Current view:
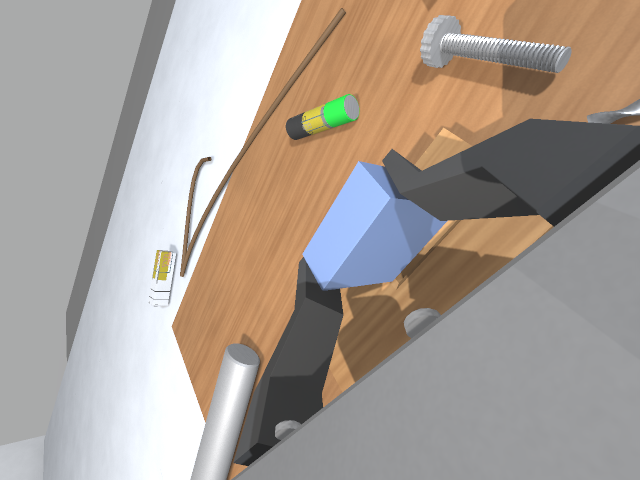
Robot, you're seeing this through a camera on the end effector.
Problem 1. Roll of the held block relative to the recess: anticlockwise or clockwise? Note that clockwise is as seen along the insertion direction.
Clockwise

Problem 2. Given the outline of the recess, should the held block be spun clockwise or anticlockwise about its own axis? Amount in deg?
Anticlockwise, 4°

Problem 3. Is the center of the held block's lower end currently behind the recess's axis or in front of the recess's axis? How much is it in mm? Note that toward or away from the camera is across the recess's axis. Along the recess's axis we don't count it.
In front, 2 mm

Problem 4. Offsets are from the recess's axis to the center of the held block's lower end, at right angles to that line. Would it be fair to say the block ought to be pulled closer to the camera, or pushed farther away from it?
pushed

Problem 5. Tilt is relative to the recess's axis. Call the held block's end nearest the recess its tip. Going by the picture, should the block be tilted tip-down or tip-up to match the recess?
tip-down

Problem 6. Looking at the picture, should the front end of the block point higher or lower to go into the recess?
lower

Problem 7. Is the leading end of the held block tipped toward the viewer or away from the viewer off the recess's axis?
Toward

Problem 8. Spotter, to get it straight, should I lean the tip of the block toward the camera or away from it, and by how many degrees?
Away from the camera, 4°

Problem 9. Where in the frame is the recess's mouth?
(415, 229)

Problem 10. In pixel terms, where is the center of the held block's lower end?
(410, 231)

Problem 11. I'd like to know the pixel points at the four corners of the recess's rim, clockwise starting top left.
(434, 173), (470, 202), (396, 282), (370, 251)

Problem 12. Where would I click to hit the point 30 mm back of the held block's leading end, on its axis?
(351, 230)

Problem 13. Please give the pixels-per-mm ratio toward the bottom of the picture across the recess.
2.6

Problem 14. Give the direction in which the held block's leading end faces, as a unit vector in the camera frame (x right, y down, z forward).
[0.79, -0.01, 0.62]

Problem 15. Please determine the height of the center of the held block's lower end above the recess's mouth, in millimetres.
7 mm

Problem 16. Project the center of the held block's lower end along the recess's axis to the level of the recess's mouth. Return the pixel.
(419, 234)

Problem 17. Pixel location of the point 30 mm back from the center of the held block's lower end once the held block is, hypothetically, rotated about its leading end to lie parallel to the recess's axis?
(360, 217)
